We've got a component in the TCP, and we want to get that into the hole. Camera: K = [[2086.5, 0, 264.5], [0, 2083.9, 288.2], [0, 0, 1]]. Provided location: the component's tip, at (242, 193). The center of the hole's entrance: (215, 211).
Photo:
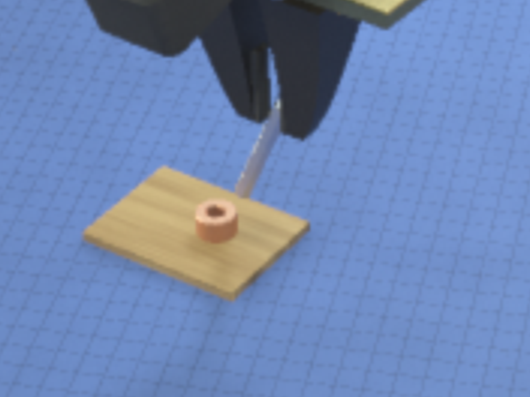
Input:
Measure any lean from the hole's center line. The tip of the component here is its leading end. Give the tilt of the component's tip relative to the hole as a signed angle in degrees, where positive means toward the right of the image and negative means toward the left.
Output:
-19°

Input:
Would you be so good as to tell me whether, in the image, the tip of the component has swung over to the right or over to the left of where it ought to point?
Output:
It has swung 19° over to the left.

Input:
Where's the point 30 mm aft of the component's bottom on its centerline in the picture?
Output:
(270, 132)

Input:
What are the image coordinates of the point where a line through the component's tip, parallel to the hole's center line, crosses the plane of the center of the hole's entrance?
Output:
(243, 211)

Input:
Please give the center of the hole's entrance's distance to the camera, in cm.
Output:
67.5 cm

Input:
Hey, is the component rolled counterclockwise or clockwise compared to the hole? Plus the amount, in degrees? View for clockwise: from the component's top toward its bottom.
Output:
Hard to tell from this view: probably between 28° clockwise and 38° counterclockwise. I'd look again from closer, or from another side.

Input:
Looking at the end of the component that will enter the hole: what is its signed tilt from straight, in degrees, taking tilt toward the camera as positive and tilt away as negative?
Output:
-14°

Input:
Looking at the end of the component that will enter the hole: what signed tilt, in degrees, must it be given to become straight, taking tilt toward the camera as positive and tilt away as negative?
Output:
14°

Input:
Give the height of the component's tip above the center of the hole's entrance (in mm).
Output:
7 mm
